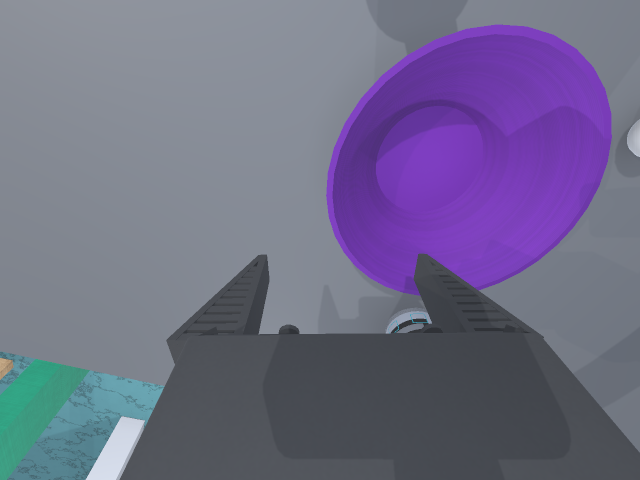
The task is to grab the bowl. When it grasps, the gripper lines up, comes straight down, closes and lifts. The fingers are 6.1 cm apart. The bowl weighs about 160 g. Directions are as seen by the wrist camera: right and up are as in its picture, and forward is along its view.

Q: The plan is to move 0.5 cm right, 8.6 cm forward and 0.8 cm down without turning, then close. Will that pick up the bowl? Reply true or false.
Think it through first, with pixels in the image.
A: Open fingertips: [296, 268] and [383, 267]
Their height above the table: 4.7 cm
Way in: a finger hits the bowl at [386, 284].
Answer: false
